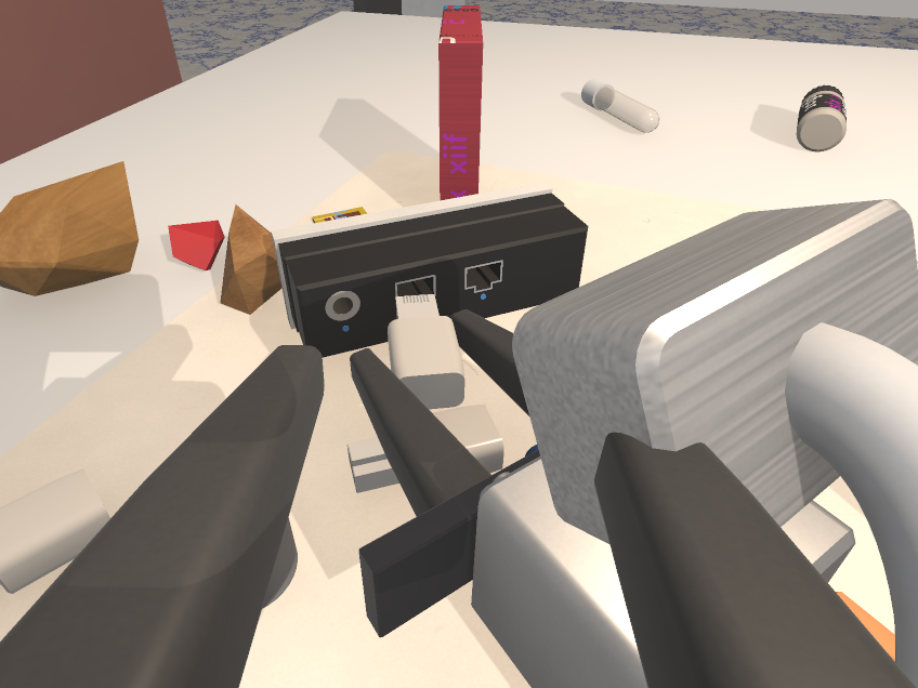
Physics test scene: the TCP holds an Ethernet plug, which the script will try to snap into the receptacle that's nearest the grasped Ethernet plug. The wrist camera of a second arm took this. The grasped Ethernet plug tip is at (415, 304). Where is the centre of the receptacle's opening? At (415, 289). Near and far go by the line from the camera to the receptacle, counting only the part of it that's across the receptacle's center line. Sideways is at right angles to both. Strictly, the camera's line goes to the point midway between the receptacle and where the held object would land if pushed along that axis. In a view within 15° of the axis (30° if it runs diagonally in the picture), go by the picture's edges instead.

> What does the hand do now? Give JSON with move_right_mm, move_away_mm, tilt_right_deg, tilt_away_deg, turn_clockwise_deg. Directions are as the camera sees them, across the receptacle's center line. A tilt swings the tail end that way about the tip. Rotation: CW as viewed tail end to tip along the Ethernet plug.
{"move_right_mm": 2.5, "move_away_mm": 2.7, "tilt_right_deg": 12, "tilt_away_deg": 6, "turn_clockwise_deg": -1}
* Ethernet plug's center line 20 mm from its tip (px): (422, 345)
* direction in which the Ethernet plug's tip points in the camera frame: [-0.13, -0.59, 0.80]
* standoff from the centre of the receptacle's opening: 9.2 mm
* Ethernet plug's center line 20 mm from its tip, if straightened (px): (439, 342)
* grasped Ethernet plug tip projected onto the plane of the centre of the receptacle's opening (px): (405, 288)
